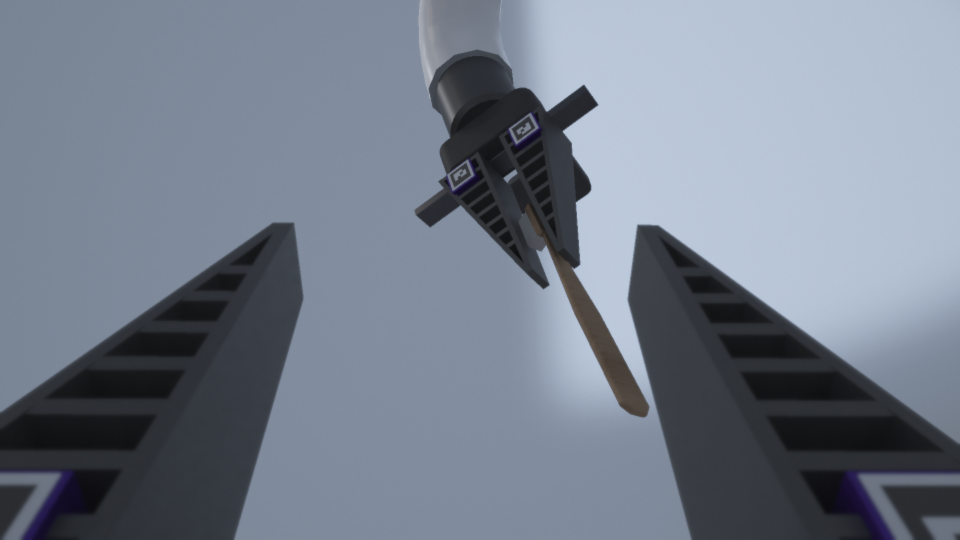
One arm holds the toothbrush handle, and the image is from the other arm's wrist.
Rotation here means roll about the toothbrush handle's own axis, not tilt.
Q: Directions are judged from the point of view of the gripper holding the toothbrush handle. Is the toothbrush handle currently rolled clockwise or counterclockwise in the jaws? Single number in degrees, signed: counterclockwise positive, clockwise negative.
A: -21
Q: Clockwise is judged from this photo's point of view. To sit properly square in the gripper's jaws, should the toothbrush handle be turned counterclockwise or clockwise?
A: Clockwise
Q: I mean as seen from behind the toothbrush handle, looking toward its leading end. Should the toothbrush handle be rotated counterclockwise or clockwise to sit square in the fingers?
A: Counterclockwise
